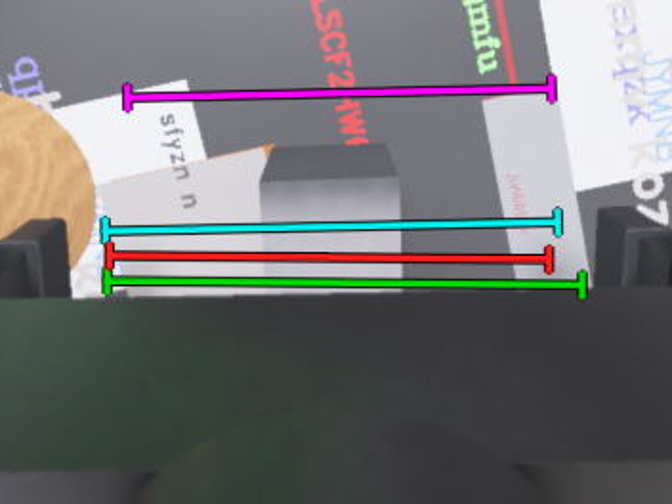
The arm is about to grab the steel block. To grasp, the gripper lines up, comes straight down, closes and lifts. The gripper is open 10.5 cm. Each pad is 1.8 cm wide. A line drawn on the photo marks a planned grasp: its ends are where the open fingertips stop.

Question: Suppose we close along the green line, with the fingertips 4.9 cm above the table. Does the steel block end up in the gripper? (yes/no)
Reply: no
